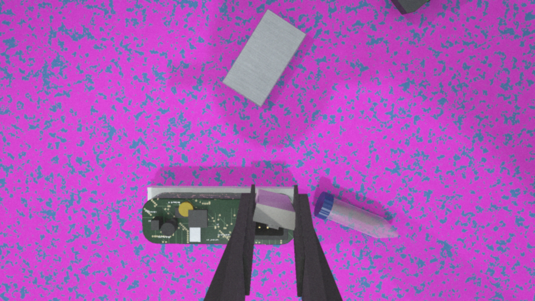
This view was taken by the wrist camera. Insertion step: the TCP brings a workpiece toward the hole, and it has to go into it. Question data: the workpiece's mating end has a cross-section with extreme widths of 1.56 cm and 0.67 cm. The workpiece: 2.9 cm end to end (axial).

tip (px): (271, 198)
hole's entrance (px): (267, 228)
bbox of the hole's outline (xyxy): [251, 221, 283, 235]
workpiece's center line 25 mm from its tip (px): (274, 214)
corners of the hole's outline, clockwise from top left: (251, 221), (283, 221), (283, 235), (251, 235)
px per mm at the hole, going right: 2.0
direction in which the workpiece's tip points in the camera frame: [-0.04, -0.08, 1.00]
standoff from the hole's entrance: 2.5 mm
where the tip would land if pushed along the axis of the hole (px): (271, 197)

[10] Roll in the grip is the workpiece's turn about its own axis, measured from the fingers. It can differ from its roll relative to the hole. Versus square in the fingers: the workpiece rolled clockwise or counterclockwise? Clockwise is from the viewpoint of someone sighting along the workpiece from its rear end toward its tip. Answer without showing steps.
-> clockwise

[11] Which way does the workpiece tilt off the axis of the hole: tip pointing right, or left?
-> left

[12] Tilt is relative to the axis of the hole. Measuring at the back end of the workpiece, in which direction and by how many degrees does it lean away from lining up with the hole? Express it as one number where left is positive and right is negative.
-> -2°

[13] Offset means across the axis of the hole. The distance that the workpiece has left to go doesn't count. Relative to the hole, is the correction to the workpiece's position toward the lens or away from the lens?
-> Away from the lens

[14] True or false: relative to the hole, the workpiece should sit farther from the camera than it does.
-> True

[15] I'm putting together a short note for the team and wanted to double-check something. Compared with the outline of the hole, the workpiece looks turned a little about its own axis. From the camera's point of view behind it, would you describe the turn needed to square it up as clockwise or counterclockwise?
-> Counterclockwise

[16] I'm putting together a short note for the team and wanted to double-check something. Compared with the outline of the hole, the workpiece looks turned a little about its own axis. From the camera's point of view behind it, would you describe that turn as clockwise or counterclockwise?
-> Clockwise

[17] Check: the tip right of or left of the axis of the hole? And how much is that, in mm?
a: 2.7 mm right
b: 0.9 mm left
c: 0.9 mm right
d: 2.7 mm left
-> a

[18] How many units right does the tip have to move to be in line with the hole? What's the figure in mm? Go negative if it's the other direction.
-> -2.7
